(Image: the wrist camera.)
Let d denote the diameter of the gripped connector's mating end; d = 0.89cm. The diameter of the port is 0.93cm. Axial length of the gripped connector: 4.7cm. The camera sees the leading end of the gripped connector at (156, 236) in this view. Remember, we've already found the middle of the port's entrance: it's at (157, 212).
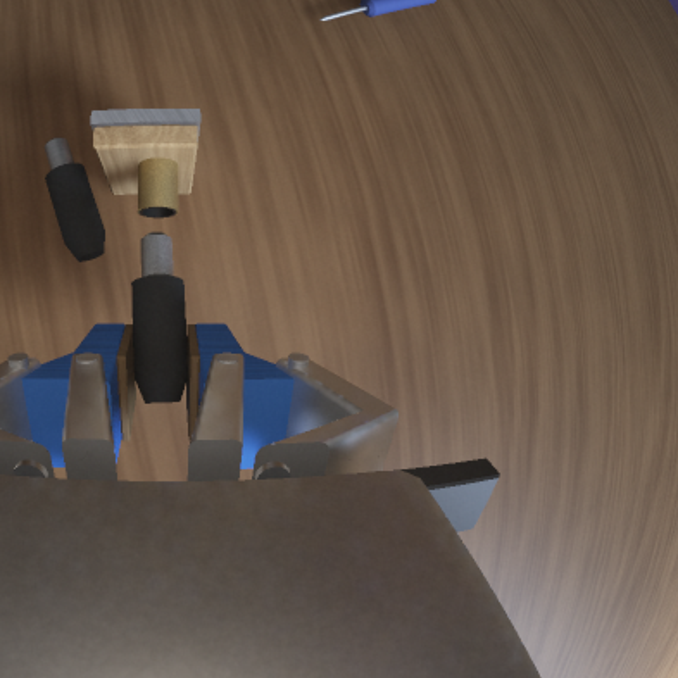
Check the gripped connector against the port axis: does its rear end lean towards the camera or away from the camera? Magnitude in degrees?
Towards, 8.4 deg
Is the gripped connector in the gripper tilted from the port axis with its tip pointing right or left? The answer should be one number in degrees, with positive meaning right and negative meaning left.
-2.2
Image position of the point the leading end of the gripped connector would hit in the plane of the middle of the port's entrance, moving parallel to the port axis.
(156, 211)
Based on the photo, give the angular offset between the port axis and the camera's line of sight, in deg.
73.0 deg
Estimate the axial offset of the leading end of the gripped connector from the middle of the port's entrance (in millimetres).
7.4 mm
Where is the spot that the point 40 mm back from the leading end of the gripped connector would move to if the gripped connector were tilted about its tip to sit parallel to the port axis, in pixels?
(155, 377)
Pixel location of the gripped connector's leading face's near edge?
(155, 231)
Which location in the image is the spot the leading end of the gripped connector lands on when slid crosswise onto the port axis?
(157, 236)
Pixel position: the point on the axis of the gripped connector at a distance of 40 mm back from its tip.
(161, 377)
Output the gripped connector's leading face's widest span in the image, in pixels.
22 px
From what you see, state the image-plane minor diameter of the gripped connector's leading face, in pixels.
8 px
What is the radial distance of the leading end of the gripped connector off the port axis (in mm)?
1.1 mm
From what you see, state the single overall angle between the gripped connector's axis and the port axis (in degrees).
8.7 deg
